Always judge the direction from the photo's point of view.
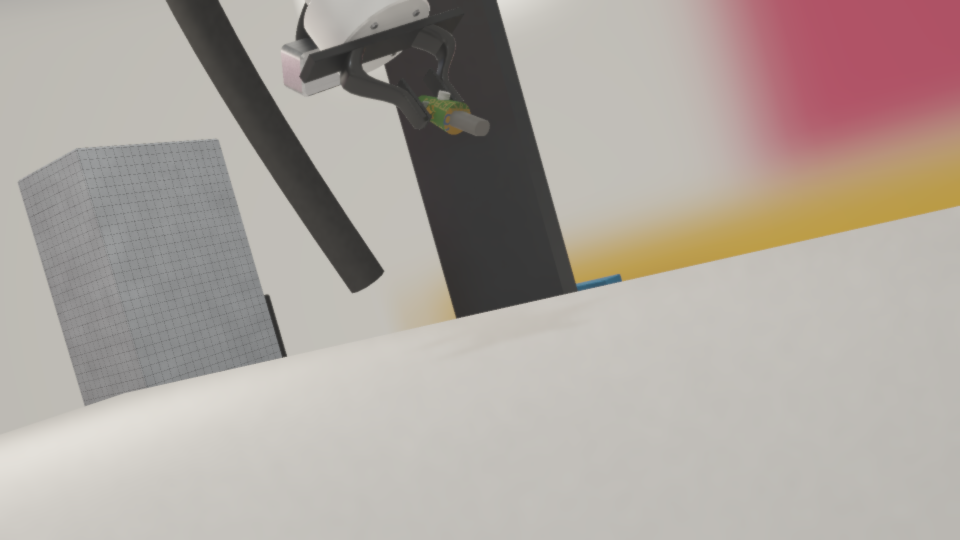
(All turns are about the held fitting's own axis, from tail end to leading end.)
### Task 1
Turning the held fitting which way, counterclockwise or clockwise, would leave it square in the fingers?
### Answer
counterclockwise
